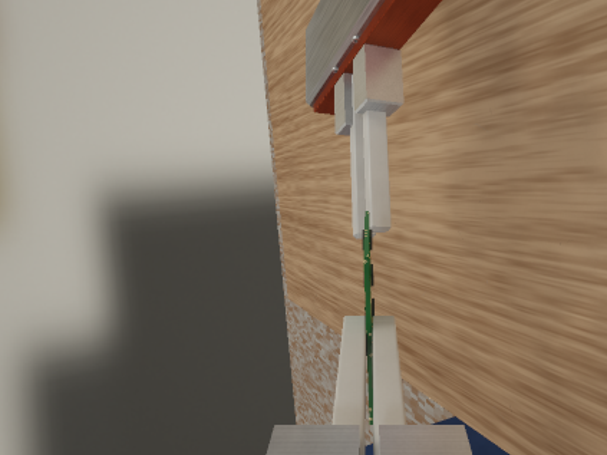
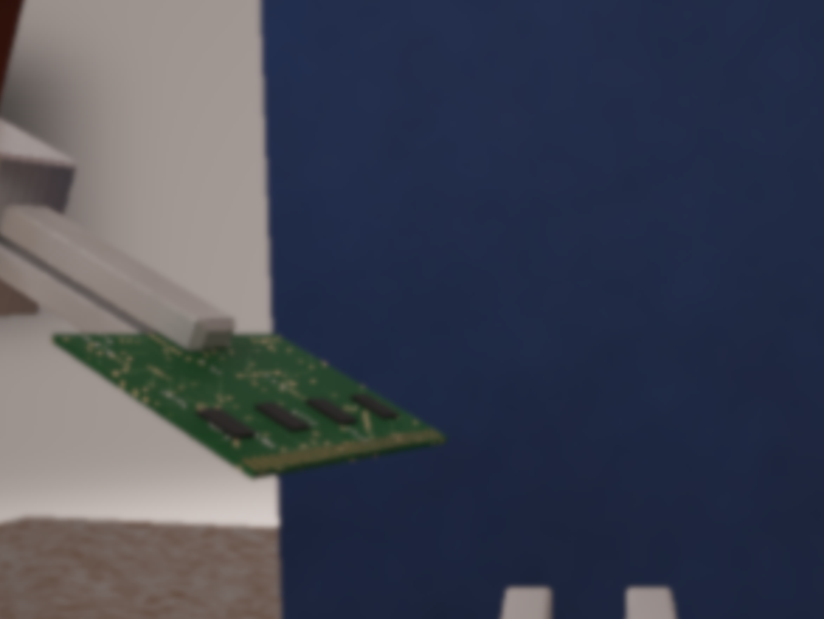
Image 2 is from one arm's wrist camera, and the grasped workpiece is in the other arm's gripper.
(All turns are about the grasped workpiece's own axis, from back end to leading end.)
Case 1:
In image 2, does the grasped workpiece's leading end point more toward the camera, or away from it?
Toward
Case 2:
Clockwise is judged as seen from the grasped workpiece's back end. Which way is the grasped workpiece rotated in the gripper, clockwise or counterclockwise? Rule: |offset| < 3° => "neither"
neither
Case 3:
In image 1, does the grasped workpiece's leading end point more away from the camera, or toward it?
Away
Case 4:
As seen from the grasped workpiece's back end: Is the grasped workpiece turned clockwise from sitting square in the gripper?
No
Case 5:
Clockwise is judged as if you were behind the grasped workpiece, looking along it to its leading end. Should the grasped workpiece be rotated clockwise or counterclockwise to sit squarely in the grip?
Clockwise
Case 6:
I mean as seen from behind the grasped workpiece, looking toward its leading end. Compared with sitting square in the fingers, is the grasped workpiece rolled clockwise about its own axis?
No
